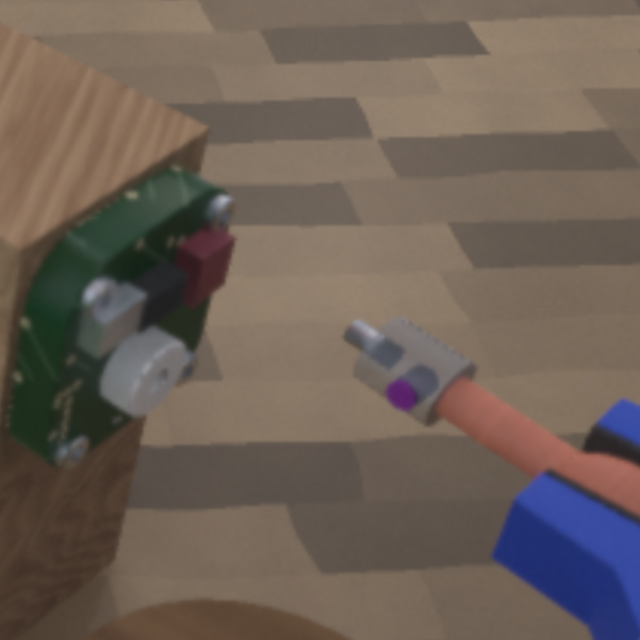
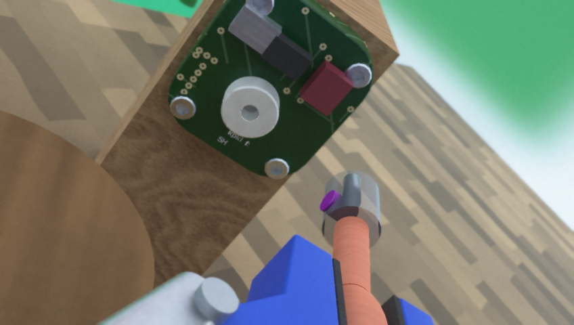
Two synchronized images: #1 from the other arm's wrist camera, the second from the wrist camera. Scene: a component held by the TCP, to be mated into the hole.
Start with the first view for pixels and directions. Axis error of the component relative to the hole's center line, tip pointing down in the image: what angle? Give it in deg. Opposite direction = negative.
-4
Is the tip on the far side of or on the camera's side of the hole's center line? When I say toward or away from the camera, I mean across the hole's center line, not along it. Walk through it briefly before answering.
The first view: tip at [351, 329], hole at [159, 380]
The second view: tip at [351, 180], hole at [249, 113]
Let g be the gap along the axis, d the offset away from the first view's camera, and s the offset downward in the first view
s ≈ -20.5 mm
In the first view it looks 18.4 mm out along the axis: 0.93 g + 0.37 d + 0.02 s = 18.4
In the second view it looks 10.1 mm out along the axis: 0.45 g + 0.84 d + 0.3 s = 10.1
Solving: g = 15.9 mm, d = 10.8 mm
Final answer: far side
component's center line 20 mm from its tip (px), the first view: [471, 409]
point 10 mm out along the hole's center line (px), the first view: [215, 415]
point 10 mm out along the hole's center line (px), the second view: [246, 134]
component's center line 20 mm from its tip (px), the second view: [351, 241]
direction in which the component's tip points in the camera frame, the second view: [0.10, -0.52, 0.85]
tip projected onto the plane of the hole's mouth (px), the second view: [346, 142]
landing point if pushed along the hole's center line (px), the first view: [258, 277]
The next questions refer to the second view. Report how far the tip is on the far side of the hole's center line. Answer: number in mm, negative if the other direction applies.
7.4
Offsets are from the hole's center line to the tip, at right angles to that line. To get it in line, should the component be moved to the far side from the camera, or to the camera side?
To the camera side, 7.4 mm.
